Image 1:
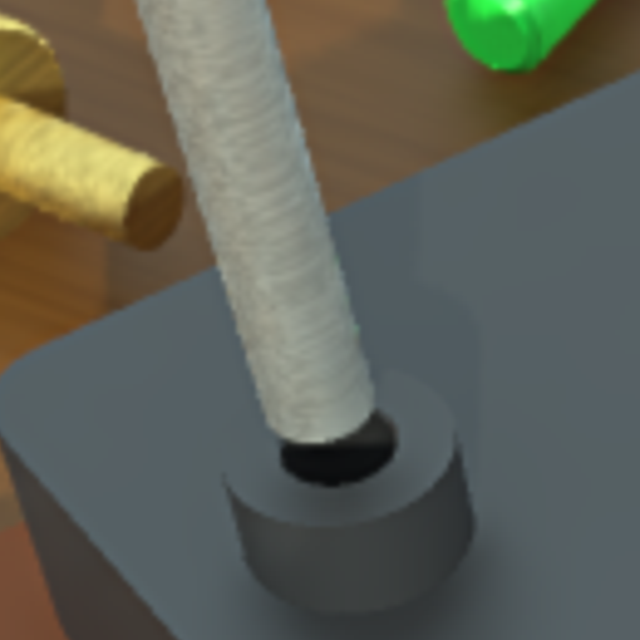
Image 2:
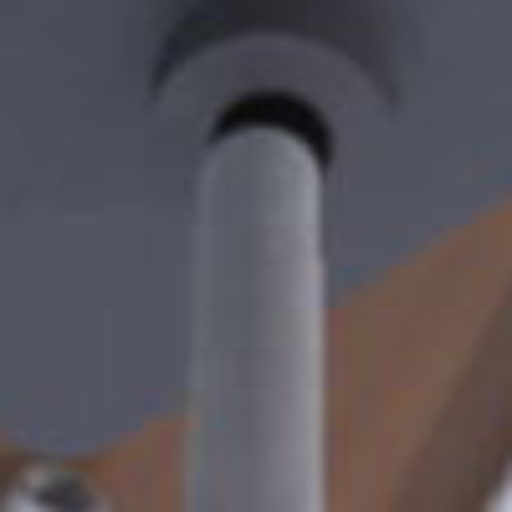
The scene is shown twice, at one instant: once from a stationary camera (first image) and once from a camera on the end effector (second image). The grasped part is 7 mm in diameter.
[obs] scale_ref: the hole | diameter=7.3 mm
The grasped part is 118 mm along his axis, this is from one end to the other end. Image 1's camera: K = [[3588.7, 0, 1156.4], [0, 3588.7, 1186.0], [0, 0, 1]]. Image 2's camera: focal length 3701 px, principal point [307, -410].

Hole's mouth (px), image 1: [337, 443]
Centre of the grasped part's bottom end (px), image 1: [320, 404]
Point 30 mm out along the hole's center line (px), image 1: [245, 51]
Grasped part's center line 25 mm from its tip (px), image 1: [225, 83]
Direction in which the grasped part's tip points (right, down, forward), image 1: [0.03, 0.56, 0.82]
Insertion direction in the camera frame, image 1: [-0.01, 0.58, 0.81]
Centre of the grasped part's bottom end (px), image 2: [259, 180]
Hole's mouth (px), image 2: [270, 148]
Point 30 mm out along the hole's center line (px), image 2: [251, 409]
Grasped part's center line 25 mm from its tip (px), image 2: [254, 414]
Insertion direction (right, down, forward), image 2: [0.02, -0.31, 0.95]
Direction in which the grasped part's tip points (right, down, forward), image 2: [0.00, -0.35, 0.94]
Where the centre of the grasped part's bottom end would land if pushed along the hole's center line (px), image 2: [261, 158]
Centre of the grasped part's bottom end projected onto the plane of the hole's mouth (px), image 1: [328, 438]
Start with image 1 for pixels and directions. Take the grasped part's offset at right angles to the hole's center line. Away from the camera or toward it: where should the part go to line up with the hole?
Toward it
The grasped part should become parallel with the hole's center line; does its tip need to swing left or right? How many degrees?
Left, 2 degrees
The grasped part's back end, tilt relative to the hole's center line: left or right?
Left
